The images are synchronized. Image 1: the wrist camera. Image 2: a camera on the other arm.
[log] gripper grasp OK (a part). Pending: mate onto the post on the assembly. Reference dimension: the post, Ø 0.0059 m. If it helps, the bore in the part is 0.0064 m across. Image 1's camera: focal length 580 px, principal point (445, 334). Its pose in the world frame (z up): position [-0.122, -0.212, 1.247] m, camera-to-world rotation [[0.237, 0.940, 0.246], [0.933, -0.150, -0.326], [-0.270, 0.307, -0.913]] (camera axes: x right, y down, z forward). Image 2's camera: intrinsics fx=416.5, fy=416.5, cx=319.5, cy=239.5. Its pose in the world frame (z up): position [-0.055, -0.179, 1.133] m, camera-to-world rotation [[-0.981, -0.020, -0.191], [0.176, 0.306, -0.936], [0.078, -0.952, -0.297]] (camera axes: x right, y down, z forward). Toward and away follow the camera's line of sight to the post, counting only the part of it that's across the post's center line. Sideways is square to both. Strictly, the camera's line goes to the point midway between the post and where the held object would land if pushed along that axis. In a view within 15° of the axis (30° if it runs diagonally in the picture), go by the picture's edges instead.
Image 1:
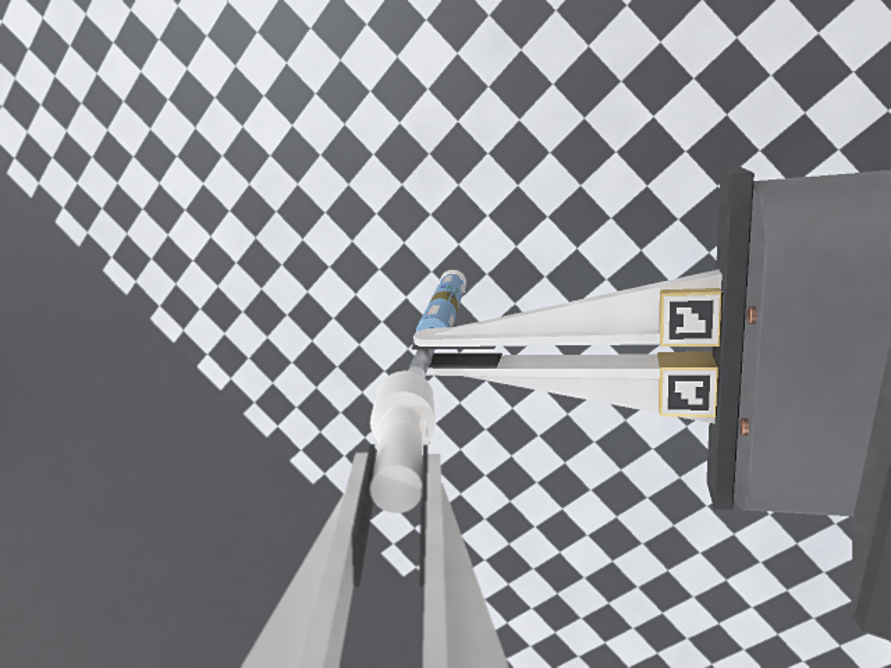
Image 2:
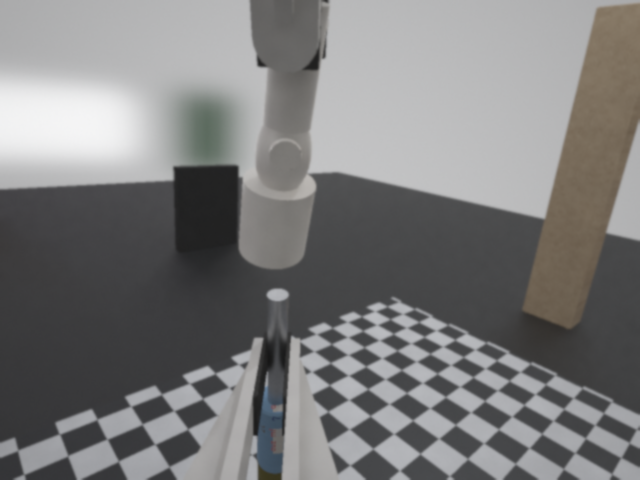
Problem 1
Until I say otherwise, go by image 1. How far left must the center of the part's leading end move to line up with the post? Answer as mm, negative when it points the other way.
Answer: -0.5
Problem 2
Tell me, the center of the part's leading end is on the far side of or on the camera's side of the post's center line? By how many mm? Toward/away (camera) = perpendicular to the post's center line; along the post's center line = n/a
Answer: 2.2 mm to the far side
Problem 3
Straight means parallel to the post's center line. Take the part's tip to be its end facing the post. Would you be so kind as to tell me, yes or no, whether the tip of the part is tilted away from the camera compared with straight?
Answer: Yes
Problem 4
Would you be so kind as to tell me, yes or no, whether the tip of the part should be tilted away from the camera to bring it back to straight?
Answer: No
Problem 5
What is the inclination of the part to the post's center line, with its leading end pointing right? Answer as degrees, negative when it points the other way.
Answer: -5
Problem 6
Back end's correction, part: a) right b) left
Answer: b
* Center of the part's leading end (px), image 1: (405, 398)
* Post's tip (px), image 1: (416, 374)
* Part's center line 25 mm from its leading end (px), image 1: (402, 429)
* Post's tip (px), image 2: (277, 294)
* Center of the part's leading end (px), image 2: (271, 248)
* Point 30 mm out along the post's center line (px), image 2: (278, 191)
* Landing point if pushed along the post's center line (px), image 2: (271, 291)
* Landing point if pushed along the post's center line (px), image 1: (412, 380)
